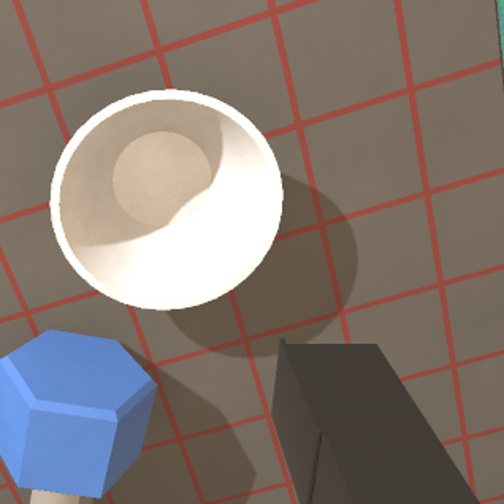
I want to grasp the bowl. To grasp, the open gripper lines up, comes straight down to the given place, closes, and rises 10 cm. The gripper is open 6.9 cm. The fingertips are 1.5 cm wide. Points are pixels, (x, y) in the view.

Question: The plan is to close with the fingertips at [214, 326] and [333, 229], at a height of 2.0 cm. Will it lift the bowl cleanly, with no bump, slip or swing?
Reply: No
